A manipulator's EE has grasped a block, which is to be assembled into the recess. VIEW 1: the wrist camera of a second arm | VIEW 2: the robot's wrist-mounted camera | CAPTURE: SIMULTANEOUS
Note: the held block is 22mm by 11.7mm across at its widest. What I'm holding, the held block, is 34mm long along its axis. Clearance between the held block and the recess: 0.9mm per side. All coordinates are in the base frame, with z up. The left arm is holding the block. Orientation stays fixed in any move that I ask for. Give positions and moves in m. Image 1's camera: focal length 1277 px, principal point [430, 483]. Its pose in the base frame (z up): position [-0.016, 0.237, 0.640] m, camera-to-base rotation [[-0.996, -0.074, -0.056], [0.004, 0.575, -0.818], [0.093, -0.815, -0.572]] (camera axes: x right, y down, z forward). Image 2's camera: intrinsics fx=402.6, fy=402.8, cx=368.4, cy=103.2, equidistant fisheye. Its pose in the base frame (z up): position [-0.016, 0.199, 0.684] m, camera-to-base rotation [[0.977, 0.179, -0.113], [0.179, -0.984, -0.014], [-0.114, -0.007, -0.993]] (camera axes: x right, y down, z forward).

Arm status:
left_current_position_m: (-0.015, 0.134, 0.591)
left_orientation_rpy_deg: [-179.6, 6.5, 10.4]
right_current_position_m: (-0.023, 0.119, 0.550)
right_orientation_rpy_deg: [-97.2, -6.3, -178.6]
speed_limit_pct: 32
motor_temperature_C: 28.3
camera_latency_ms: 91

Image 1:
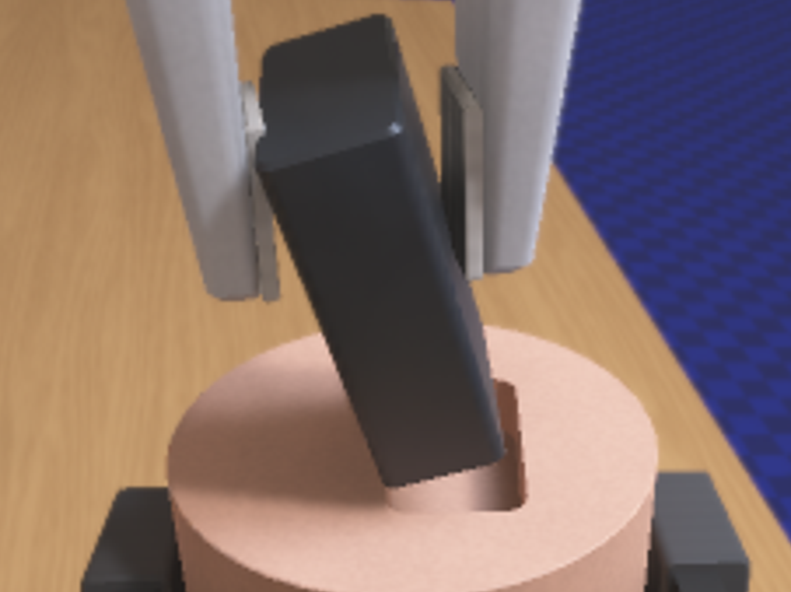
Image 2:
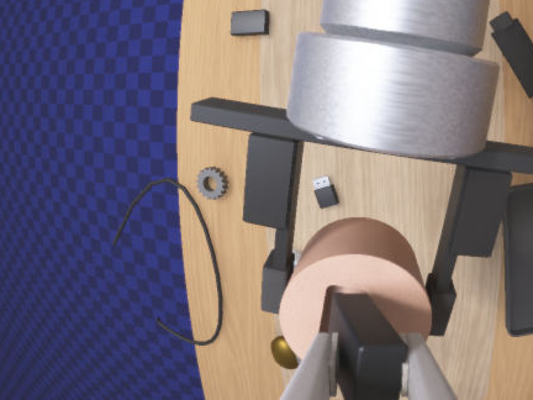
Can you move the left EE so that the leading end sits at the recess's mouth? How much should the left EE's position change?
(-0.002, -0.002, -0.005)
